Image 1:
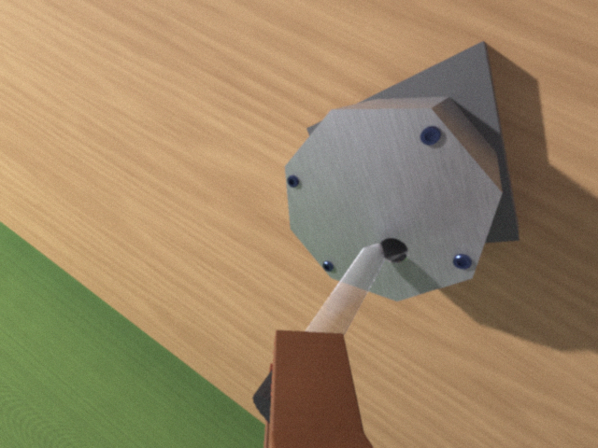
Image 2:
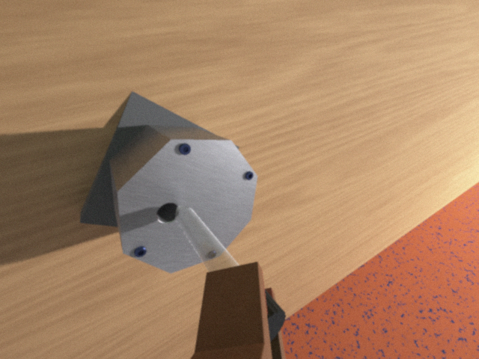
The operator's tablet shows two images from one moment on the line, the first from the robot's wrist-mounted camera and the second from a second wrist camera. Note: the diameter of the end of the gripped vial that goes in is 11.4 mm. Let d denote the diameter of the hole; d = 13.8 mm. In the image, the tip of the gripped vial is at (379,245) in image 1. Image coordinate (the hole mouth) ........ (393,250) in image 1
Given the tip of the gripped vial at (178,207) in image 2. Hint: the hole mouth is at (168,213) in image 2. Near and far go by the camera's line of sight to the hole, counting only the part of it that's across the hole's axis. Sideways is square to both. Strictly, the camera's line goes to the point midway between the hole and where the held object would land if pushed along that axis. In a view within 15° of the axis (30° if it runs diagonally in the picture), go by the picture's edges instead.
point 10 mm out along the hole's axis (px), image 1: (387,261)
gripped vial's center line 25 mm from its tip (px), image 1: (361,274)
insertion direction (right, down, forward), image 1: [0.54, -0.43, 0.72]
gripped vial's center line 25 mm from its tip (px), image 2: (193,227)
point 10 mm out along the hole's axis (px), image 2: (173,220)
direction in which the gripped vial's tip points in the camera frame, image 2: [-0.56, -0.33, 0.76]
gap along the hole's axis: 1.8 mm
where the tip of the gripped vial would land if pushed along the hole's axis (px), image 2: (178,206)
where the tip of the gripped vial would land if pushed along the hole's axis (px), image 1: (380,244)
